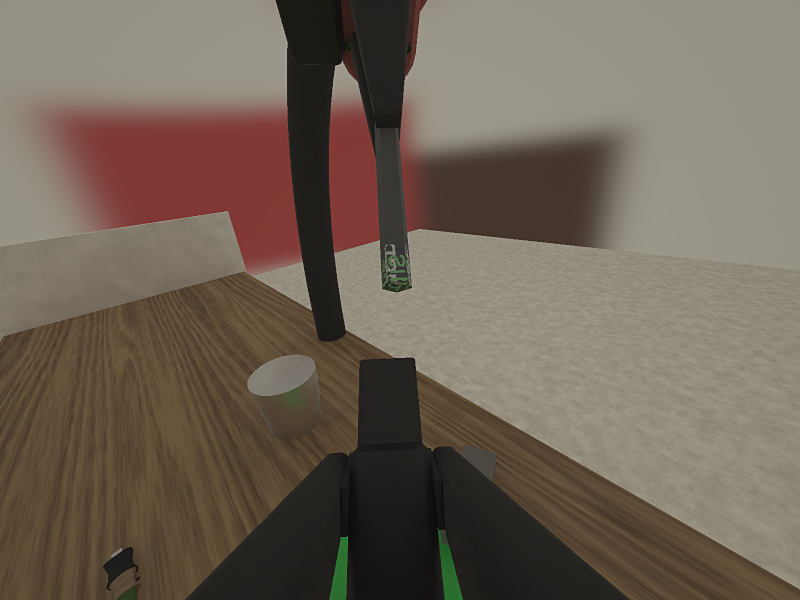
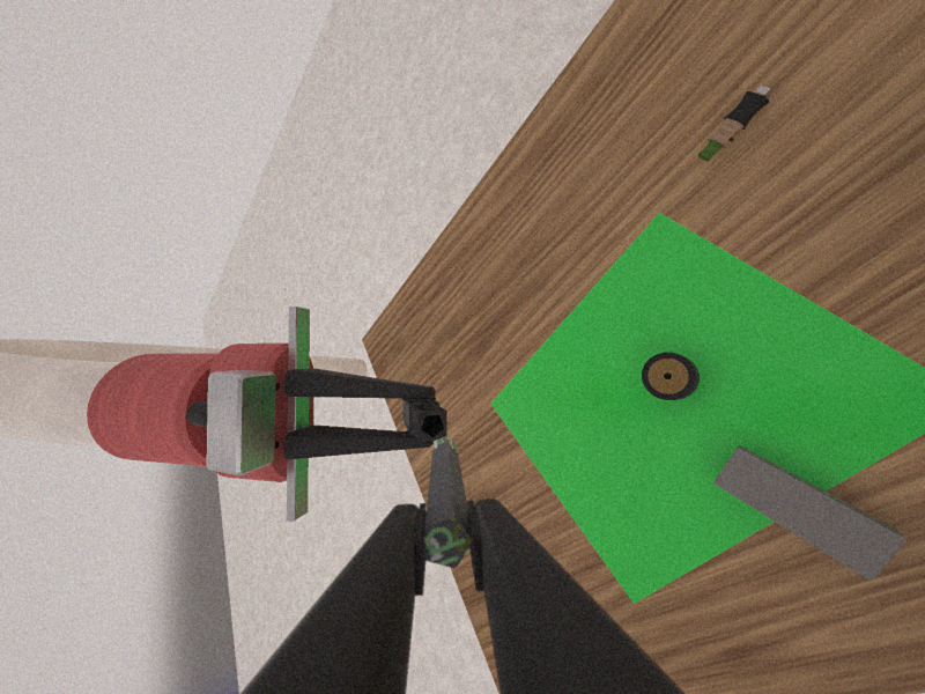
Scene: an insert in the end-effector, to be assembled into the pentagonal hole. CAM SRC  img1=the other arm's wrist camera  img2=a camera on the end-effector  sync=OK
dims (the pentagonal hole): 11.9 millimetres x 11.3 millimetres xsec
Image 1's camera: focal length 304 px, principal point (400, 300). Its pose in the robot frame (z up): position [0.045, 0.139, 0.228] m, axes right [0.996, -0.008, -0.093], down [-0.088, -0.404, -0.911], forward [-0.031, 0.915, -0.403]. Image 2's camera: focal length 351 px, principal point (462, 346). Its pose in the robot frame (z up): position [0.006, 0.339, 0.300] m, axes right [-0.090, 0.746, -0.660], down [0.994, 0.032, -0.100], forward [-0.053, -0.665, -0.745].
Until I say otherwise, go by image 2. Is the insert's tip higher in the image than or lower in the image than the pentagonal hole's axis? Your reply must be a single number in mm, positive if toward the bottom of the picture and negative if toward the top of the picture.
4.3
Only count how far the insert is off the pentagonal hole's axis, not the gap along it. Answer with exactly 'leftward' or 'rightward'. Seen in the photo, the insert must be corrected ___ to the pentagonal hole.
rightward
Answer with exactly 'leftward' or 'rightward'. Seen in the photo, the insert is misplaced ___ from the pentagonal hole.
leftward
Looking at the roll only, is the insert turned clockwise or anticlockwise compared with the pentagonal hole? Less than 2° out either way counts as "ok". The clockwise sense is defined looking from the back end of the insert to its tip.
anticlockwise
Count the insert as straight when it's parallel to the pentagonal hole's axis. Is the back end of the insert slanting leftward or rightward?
It slants leftward.
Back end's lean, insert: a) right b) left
b
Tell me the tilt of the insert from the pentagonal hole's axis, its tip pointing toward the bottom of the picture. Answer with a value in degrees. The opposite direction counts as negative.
1
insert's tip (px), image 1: (397, 286)
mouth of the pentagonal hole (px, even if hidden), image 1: (387, 368)
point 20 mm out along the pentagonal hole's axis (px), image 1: (385, 309)
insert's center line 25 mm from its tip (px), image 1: (393, 224)
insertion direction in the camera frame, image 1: [0.06, 0.82, -0.56]
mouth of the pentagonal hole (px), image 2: (432, 425)
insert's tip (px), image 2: (444, 448)
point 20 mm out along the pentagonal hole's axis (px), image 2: (441, 433)
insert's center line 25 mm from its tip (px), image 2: (444, 466)
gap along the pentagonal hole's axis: 28.6 mm
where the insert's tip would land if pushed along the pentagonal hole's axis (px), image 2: (430, 434)
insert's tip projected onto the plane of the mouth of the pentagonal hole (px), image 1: (402, 366)
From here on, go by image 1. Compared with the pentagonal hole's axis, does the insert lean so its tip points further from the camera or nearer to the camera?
further
